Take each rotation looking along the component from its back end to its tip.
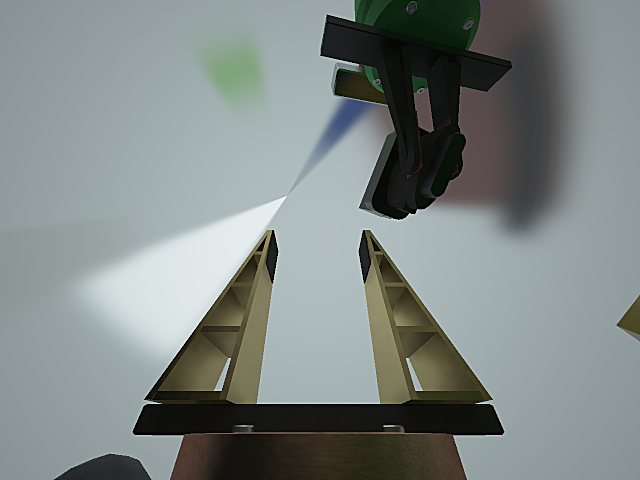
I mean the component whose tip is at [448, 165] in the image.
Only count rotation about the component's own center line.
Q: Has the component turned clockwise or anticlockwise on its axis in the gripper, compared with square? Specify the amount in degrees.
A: anticlockwise, 15°

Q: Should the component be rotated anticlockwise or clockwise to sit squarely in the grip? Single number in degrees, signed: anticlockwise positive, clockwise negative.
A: -15
